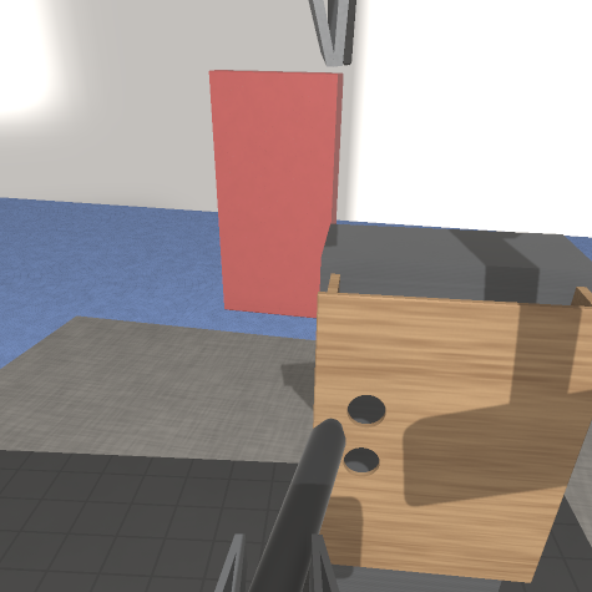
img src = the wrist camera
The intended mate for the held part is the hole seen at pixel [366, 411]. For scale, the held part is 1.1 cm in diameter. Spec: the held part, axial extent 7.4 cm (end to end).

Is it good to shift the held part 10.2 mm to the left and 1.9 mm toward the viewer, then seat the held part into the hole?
No. That move goes the wrong way. Swing the held part's tail end 7 degrees to the right and 2 degrees toward the viewer, pivoting on its tip. Shift the held part 10.2 mm to the right and 1.9 mm toward the viewer. Then guide it straight in.
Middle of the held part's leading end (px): x=332, y=427
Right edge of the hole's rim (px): x=385, y=413
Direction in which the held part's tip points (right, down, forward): [0.24, -0.58, 0.78]
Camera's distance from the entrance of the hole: 17.4 cm
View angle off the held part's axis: 37 degrees
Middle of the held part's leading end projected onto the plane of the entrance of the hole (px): x=333, y=414
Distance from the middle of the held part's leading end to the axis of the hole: 10.3 mm
